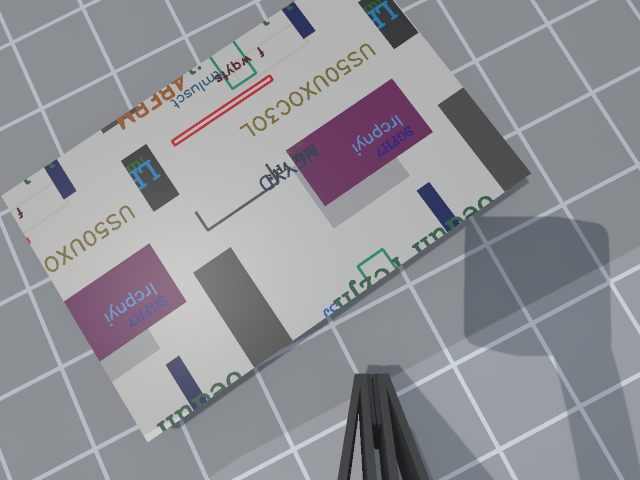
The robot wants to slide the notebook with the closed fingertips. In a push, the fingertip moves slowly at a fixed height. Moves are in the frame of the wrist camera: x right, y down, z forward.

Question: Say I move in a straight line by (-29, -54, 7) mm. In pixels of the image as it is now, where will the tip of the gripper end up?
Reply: (269, 196)

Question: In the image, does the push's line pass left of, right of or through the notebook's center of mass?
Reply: Through it

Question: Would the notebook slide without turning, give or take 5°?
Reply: Yes
